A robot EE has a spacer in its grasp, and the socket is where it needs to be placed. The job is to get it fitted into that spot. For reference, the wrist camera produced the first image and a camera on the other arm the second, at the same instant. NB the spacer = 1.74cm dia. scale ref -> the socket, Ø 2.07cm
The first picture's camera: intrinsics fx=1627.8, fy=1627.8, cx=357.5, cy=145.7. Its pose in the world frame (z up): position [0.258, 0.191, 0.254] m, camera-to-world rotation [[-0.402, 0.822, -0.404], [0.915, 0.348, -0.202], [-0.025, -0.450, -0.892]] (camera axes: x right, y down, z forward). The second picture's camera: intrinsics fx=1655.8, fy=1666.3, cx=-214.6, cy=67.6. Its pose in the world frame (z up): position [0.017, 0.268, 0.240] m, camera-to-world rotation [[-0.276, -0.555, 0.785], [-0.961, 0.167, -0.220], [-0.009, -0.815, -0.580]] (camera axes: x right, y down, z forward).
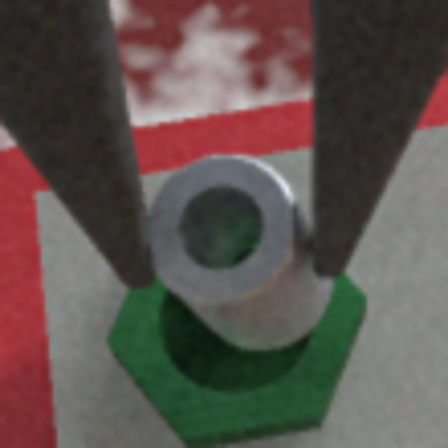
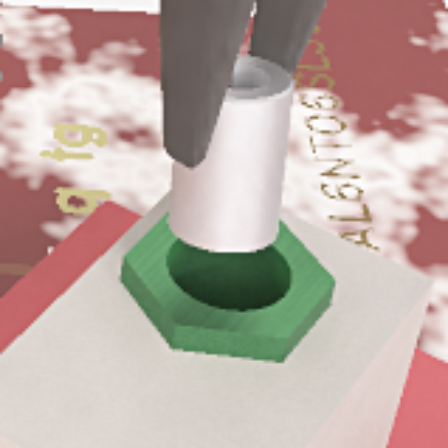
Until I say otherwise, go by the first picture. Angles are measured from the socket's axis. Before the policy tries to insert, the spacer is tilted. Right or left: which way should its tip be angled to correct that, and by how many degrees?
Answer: Left, 8 degrees

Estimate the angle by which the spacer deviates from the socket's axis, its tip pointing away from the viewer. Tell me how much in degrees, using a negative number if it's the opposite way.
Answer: 7

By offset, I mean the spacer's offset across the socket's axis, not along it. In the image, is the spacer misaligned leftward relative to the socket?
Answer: No

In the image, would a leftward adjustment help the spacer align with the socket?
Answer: Yes

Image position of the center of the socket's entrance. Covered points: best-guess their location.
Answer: [236, 318]

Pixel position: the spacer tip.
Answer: [264, 282]

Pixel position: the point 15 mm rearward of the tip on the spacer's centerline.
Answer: [241, 253]

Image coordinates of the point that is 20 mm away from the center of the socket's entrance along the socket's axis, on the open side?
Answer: [221, 260]

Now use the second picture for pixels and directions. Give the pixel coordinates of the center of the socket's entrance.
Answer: [228, 268]

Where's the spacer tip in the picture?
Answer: [222, 224]

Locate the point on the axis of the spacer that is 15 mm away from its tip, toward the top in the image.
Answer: [230, 142]

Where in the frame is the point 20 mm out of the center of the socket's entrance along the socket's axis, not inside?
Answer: [246, 175]

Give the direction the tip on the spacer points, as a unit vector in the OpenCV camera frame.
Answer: [0.03, 0.91, 0.42]

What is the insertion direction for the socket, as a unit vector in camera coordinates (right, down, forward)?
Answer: [0.01, 0.81, 0.58]

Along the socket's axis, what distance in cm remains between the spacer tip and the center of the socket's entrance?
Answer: 1.23 cm

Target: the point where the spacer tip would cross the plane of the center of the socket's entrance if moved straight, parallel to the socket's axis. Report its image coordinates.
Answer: [212, 281]

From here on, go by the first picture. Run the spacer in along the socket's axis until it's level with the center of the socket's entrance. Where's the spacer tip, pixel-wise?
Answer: [271, 316]

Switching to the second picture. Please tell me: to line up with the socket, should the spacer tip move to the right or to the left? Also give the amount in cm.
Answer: 0.22 cm right
